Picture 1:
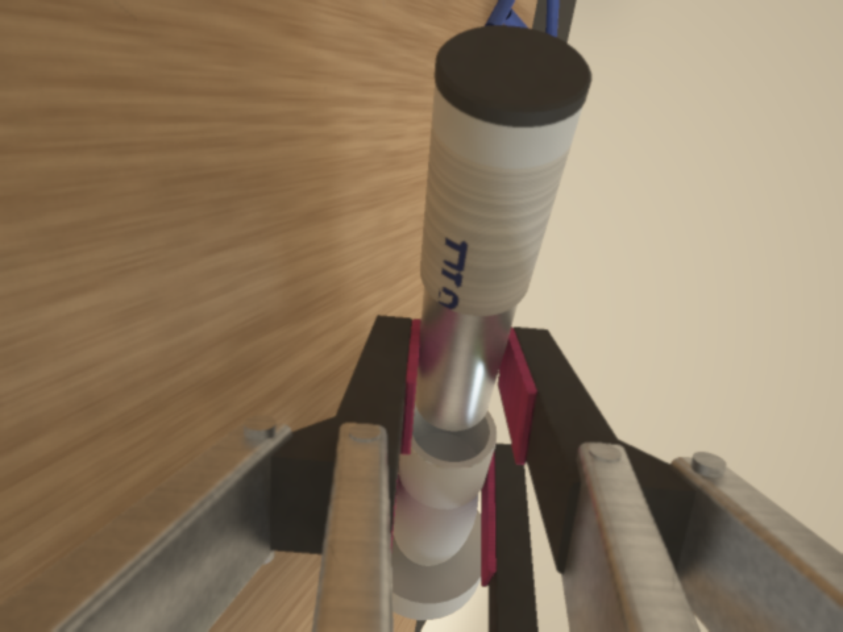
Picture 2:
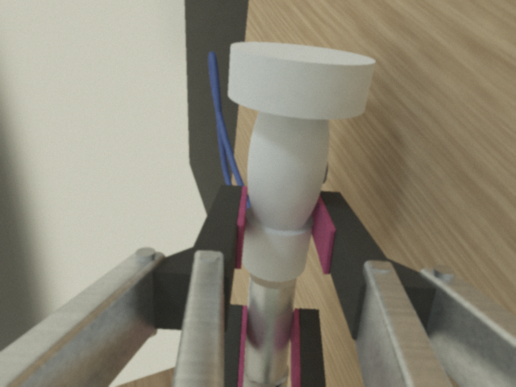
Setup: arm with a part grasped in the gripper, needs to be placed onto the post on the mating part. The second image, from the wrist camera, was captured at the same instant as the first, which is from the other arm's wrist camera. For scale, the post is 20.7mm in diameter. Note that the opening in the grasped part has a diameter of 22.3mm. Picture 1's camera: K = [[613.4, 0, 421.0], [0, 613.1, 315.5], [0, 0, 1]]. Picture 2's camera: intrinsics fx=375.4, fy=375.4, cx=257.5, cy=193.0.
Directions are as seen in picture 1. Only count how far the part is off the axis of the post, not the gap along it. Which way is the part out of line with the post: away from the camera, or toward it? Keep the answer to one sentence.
It is out of line toward the camera.
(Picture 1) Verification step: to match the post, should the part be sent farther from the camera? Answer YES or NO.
YES
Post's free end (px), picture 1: x=451, y=396
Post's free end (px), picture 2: x=273, y=275
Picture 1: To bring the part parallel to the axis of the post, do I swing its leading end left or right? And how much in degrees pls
1° left
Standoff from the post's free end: 9.6 mm
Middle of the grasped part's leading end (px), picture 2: x=273, y=260
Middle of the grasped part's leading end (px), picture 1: x=450, y=427
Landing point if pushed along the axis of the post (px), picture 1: x=453, y=411
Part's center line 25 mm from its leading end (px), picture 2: x=280, y=208
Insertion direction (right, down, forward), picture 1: [0.06, -0.61, -0.79]
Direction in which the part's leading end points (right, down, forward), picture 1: [0.09, -0.71, -0.69]
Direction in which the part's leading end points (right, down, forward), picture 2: [-0.09, 0.89, 0.45]
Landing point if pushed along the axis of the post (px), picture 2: x=271, y=280
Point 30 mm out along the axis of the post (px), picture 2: x=278, y=211
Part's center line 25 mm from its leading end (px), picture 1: x=440, y=475
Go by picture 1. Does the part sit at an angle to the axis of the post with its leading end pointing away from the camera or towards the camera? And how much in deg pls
8° away
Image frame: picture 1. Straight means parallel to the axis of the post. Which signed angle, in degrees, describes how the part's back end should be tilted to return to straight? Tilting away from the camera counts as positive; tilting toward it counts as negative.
+8°
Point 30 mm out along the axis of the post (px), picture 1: x=442, y=445
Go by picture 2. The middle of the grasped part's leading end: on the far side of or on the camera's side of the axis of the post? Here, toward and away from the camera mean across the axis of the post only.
Camera's side
